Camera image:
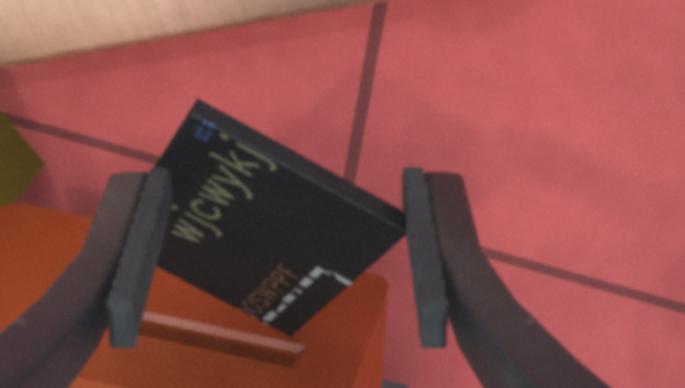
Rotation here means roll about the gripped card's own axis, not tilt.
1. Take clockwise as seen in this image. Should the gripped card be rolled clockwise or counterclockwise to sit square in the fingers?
Counterclockwise
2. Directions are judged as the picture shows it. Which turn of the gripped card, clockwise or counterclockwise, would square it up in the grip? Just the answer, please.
Counterclockwise
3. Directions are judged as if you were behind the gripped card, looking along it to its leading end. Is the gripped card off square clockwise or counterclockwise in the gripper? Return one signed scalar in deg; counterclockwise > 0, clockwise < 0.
-20.6
